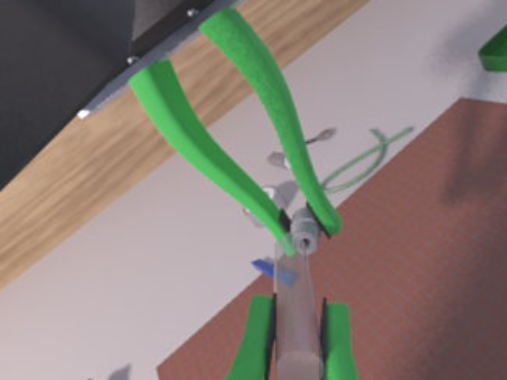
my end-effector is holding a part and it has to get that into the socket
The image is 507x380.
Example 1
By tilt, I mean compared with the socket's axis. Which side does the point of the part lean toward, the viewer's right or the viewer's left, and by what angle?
The viewer's left, 6°
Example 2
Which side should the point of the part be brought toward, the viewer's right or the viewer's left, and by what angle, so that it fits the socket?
The viewer's right, 6°
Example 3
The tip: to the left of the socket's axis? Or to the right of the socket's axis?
Left
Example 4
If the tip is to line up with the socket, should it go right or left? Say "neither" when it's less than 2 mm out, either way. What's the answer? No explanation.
Right
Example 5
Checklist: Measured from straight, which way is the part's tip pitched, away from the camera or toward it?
The tip is pitched 3° away from the camera.
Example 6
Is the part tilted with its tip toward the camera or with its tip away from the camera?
It's tilted 3° with its tip away from the camera.
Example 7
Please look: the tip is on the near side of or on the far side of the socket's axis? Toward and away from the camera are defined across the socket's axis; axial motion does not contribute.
Near side
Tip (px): [289, 237]
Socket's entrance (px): [305, 243]
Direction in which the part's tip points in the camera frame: [0.02, -0.32, 0.95]
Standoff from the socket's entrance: 12.3 mm
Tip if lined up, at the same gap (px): [304, 258]
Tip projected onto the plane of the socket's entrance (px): [290, 224]
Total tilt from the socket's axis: 6 deg
